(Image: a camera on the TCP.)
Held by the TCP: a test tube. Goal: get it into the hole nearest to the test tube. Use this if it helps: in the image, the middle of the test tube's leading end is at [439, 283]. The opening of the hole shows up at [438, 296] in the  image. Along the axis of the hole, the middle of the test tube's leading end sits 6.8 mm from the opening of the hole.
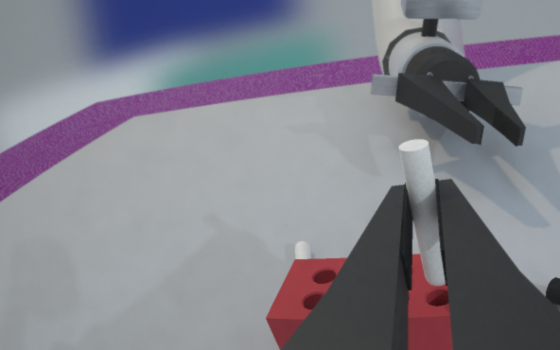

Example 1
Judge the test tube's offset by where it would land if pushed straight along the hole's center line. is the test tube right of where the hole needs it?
yes

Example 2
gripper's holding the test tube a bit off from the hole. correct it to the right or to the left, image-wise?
to the left

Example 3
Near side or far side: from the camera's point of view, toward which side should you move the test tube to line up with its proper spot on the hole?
Far side

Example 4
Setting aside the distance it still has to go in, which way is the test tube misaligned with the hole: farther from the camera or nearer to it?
Nearer

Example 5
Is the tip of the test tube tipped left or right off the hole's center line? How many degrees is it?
1 degree right

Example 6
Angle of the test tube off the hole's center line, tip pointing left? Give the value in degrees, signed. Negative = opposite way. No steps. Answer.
-1
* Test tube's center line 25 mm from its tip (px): [427, 222]
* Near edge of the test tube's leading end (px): [439, 286]
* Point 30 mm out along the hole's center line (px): [427, 225]
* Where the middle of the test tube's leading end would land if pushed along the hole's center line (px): [441, 297]
